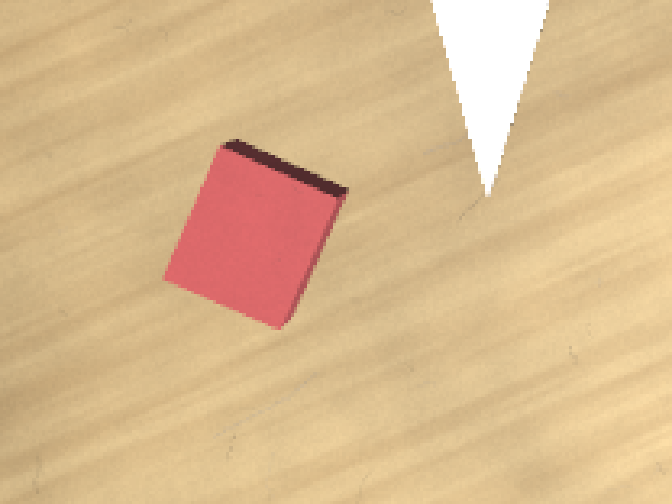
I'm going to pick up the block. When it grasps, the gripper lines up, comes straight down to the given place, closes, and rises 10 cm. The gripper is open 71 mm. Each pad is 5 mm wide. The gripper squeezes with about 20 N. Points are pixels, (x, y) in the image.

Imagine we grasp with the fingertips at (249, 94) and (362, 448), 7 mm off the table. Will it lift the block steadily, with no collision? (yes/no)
no
